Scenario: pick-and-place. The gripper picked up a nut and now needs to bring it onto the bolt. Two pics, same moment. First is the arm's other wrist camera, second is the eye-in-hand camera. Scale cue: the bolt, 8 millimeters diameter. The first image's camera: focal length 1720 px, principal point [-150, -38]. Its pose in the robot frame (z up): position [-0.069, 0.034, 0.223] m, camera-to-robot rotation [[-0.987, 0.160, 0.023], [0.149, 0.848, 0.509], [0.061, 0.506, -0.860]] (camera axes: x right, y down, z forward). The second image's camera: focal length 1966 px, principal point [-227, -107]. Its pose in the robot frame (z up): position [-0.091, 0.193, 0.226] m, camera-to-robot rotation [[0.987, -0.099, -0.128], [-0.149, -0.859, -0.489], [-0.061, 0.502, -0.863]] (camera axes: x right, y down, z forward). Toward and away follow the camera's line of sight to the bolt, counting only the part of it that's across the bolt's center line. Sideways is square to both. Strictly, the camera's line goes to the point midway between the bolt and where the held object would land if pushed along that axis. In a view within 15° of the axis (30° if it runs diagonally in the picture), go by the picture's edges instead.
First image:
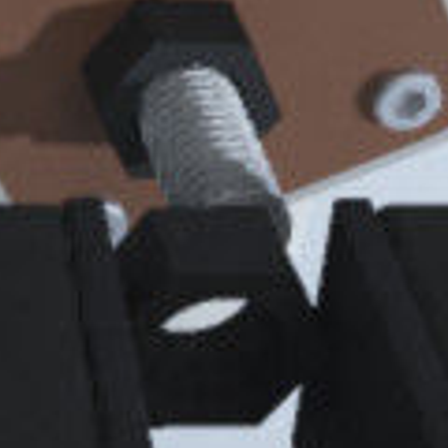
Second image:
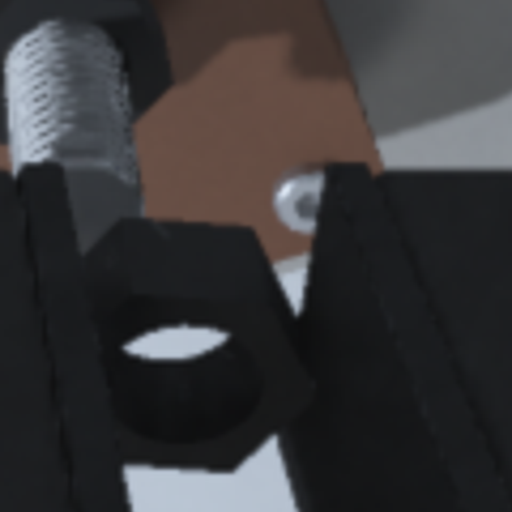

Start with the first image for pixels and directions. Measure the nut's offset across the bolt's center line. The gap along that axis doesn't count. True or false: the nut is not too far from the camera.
True
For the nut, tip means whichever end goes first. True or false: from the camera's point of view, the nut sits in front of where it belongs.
True
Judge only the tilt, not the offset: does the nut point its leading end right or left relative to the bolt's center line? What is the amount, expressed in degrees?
0°
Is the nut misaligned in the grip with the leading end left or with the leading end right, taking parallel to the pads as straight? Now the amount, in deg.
left, 4°
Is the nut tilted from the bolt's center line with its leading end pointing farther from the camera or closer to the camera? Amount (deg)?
0°
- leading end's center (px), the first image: [191, 280]
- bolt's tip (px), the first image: [238, 237]
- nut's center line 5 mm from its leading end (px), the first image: [210, 333]
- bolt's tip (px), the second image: [80, 214]
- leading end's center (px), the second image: [169, 303]
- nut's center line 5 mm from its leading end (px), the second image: [179, 363]
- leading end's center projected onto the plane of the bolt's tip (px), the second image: [158, 237]
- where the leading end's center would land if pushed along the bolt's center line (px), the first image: [171, 223]
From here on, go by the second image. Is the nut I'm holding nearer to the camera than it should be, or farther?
It's farther than it should be.
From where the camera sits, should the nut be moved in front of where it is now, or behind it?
in front
